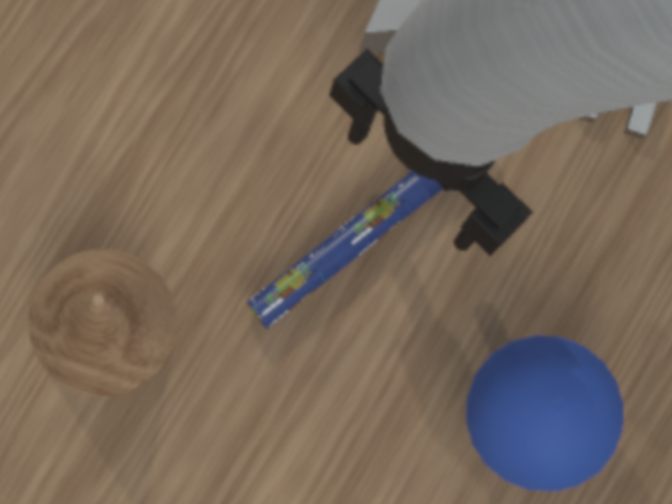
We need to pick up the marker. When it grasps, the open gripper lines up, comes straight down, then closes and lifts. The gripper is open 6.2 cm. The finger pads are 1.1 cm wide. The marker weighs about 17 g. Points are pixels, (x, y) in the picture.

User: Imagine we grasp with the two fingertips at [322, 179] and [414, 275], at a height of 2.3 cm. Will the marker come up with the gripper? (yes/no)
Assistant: no
